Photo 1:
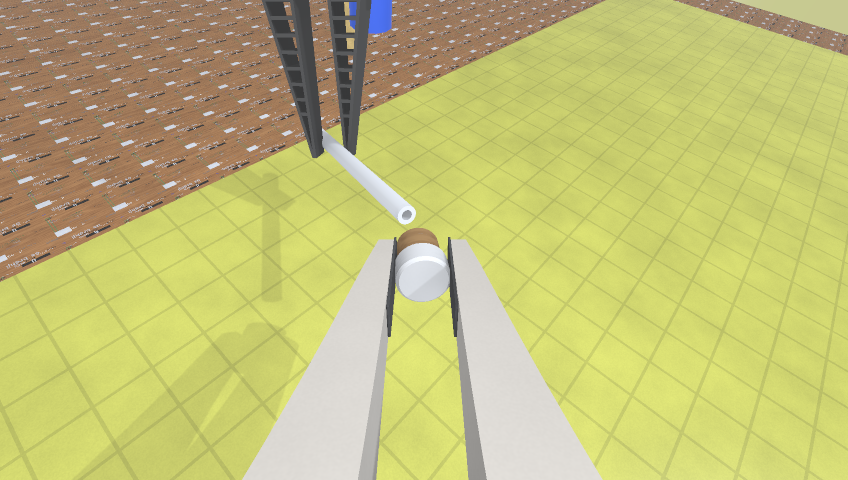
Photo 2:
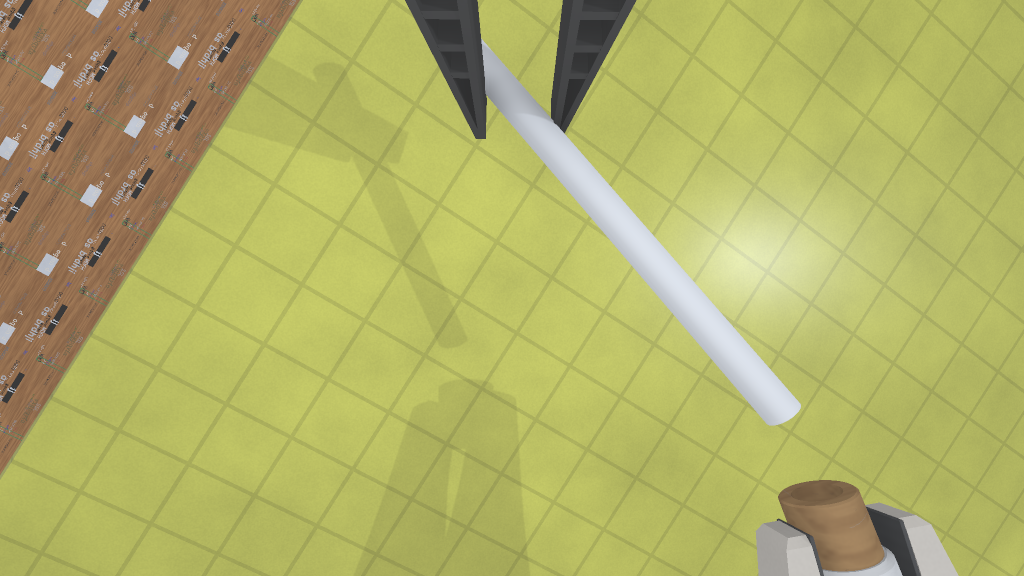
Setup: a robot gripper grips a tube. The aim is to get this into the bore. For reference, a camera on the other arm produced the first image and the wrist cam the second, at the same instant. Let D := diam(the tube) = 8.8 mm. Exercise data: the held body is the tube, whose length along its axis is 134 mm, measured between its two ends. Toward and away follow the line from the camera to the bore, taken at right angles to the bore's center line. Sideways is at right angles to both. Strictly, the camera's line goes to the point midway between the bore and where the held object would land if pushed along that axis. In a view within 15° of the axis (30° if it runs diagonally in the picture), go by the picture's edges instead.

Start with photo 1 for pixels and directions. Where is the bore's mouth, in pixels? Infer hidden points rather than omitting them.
(417, 245)
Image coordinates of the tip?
(406, 215)
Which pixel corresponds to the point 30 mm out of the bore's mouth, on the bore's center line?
(411, 211)
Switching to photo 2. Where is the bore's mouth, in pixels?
(816, 492)
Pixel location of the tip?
(783, 413)
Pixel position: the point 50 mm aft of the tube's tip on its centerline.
(642, 251)
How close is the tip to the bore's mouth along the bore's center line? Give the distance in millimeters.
19.5 mm
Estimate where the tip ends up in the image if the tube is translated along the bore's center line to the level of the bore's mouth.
(816, 499)
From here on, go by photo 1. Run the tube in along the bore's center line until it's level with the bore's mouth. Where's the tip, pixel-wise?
(410, 237)
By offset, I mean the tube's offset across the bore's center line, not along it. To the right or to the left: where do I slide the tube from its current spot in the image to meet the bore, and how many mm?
To the right, 2.1 mm
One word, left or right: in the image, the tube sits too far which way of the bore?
left
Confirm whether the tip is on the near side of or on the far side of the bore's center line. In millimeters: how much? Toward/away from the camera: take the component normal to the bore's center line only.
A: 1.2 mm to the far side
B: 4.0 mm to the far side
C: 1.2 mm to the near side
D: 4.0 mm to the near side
D
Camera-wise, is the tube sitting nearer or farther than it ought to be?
nearer
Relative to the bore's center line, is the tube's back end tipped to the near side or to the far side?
Near side
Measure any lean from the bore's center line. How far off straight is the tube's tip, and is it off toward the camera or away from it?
4.4°, away from the camera
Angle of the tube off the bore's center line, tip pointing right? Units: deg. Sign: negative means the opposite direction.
22.1
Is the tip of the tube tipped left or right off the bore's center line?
Right
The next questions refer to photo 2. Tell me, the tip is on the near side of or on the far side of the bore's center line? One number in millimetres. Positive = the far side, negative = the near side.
-4.5
